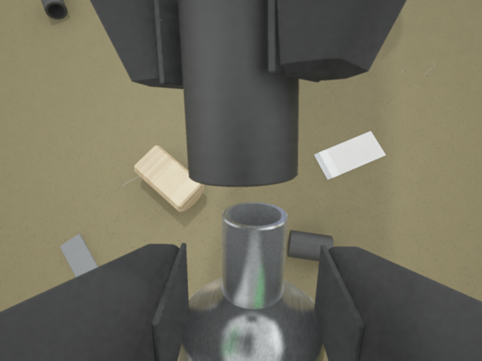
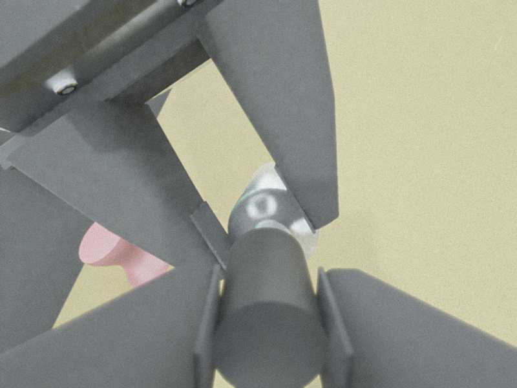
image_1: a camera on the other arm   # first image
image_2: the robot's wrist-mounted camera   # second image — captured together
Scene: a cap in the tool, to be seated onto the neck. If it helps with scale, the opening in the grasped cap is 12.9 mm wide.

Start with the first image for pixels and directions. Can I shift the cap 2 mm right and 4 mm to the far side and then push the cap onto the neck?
No. Swing the cap's rear end 2° right and 6° to the near side, pivoting on its leading end. Then make that move, and slide it straight on.
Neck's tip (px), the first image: (254, 213)
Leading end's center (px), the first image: (243, 175)
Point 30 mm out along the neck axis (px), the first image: (260, 30)
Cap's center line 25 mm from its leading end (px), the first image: (239, 5)
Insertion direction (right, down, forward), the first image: [-0.02, 0.95, 0.30]
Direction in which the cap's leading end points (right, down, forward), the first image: [0.02, 0.98, 0.20]
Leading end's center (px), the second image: (266, 262)
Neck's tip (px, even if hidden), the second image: (268, 263)
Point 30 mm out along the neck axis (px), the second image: (256, 343)
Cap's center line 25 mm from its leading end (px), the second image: (269, 344)
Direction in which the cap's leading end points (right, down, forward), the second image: [-0.01, -0.30, 0.96]
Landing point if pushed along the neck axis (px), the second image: (268, 247)
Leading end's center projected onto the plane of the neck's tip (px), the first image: (242, 222)
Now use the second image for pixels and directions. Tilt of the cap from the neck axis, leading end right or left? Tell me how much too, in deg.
Left, 6°
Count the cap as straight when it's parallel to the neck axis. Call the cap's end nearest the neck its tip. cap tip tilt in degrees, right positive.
-6
